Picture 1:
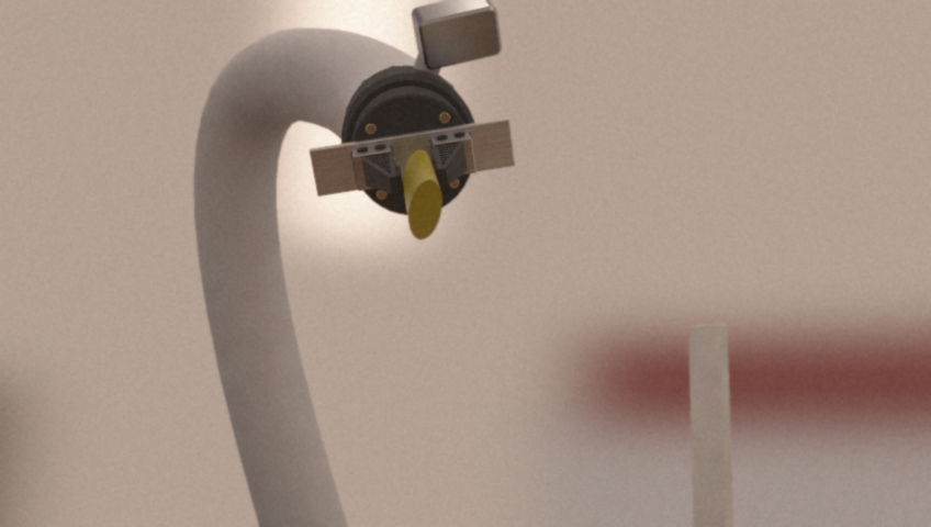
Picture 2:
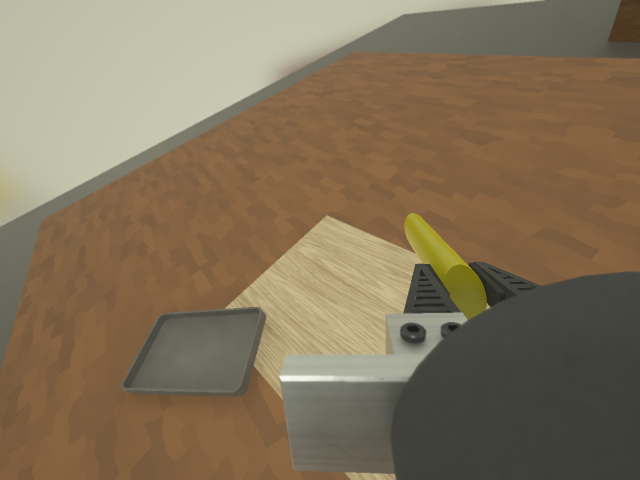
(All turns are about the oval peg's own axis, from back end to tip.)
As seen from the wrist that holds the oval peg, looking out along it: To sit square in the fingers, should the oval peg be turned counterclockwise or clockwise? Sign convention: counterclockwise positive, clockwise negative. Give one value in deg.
-19
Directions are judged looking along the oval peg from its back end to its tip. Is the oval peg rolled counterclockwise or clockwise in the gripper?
counterclockwise
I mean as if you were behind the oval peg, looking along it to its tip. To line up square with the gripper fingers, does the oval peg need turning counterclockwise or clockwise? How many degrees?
clockwise, 19°
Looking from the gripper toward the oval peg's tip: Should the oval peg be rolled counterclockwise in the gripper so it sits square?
no
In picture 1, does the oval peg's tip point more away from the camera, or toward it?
toward
